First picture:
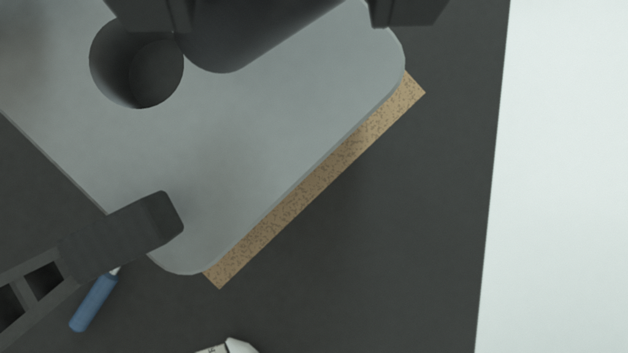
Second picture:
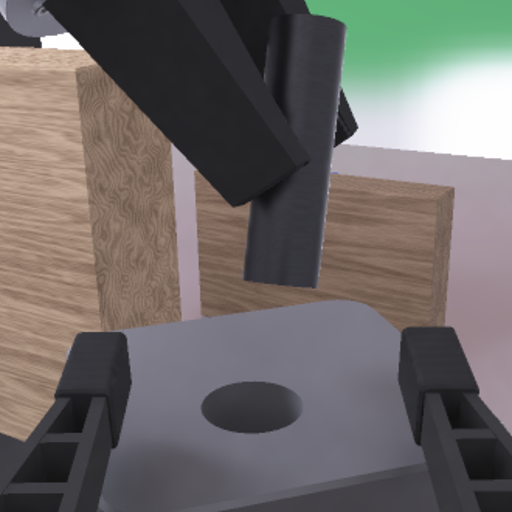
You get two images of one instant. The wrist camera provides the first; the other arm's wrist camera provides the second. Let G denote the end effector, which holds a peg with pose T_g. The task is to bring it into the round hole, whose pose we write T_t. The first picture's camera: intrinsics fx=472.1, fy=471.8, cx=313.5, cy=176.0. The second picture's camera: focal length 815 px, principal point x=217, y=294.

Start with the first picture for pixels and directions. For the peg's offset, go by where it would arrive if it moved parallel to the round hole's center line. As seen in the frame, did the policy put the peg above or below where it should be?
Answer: Above

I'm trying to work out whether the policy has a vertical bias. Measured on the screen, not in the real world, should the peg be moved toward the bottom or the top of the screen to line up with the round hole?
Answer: Bottom

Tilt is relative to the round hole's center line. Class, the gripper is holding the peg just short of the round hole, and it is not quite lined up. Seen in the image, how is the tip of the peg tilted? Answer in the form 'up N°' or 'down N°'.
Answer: down 2°

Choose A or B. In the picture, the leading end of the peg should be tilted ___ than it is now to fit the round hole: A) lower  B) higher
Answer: B

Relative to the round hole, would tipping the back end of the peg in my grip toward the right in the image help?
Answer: No

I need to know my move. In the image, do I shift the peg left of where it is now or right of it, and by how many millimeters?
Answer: Left of it, 19.4 mm

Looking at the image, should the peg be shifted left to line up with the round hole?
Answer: Yes
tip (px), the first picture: x=218, y=28
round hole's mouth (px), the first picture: x=136, y=61
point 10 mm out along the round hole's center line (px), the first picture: x=119, y=53
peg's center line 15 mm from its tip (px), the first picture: x=241, y=2
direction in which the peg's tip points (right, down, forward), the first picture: [-0.41, -0.03, 0.91]
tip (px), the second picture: x=279, y=283
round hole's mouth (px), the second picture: x=252, y=405
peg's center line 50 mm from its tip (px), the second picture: x=307, y=35
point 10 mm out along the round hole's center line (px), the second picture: x=251, y=359
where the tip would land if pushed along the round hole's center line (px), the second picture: x=280, y=360
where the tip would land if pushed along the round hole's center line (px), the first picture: x=230, y=48
